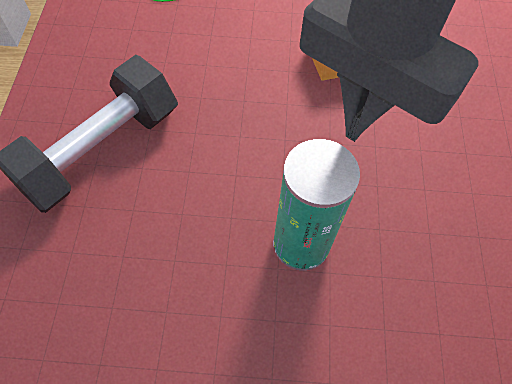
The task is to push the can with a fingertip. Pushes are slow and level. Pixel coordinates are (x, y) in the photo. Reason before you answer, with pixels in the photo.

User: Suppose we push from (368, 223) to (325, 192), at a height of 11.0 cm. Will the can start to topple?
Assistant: Center of mass: (310, 212)
The push is 11.0 cm up, and the edge of the base is 2.6 cm past the center of mass.
Tipping takes table friction over about 0.2, and most tables have more.
Answer: Yes
